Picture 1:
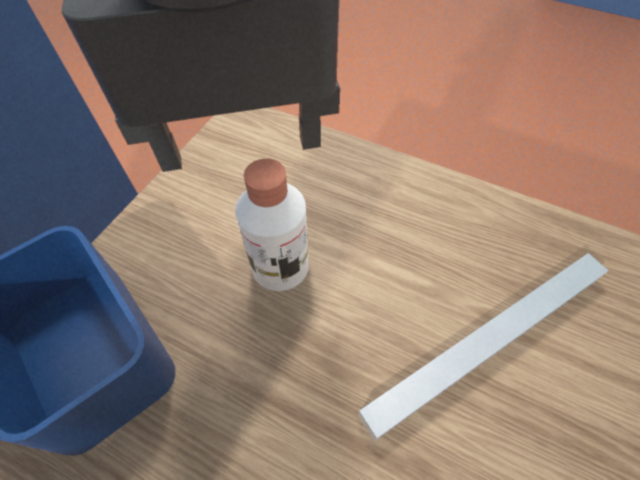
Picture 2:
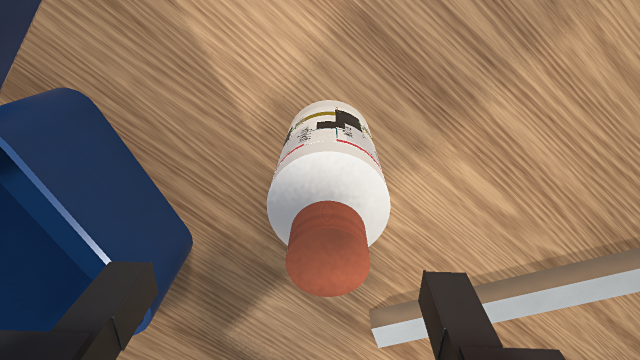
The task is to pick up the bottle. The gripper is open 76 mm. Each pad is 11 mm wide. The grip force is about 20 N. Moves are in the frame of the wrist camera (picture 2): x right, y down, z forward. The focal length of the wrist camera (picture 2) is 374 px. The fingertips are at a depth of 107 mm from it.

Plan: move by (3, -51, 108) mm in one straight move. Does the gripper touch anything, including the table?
Yes
